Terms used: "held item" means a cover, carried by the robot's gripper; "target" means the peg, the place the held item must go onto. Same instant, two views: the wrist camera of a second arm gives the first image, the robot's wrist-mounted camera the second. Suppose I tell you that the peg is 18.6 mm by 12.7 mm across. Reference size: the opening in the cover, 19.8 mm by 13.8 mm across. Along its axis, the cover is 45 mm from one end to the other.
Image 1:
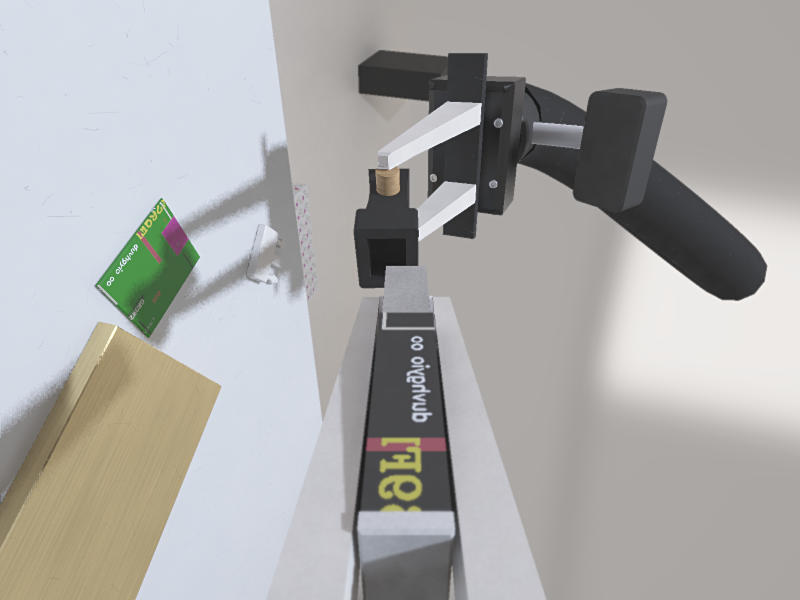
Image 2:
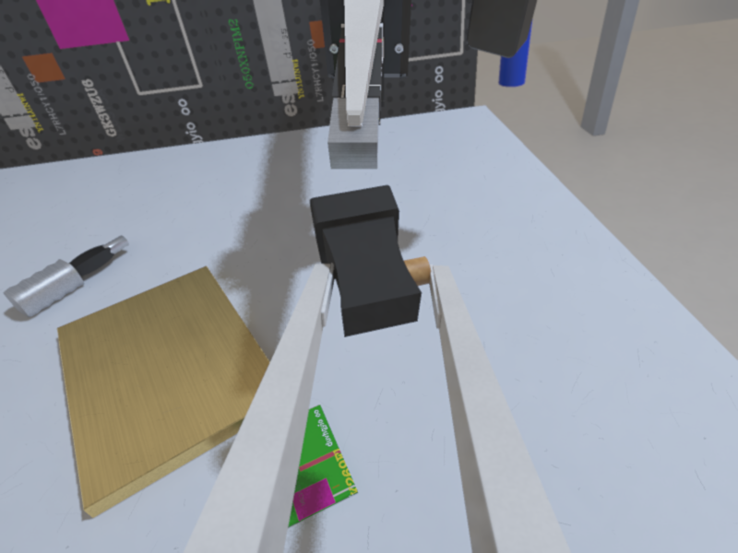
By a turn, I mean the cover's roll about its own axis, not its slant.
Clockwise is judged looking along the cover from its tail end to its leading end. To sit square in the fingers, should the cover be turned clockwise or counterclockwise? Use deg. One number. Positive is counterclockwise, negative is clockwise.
0
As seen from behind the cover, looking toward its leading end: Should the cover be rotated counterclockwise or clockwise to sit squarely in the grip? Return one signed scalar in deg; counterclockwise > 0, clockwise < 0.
0
